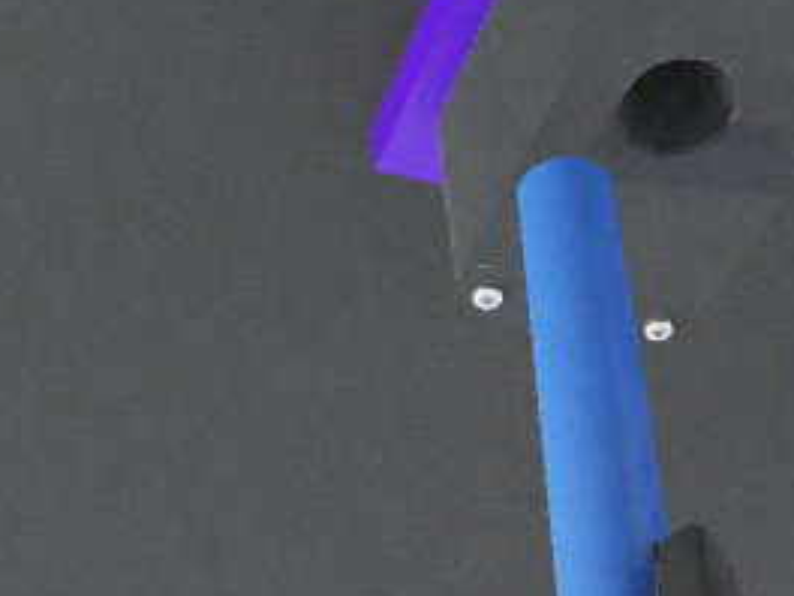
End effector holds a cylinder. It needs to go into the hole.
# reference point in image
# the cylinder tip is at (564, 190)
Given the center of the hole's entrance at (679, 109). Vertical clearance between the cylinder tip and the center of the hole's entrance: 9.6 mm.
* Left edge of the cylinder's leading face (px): (519, 200)
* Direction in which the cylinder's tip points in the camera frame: [-0.10, -0.74, 0.66]
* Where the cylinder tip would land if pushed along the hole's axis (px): (553, 141)
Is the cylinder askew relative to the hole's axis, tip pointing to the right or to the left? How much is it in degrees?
Right, 3.8°
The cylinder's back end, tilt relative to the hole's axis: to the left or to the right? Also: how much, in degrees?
Left, 3.8°
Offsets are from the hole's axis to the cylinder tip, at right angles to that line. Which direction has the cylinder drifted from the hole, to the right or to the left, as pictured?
It has drifted to the left.
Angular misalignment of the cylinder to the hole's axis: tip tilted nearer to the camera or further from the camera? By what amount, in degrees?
Nearer, 1.4°
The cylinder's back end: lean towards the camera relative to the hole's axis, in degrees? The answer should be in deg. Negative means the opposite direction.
-1.4
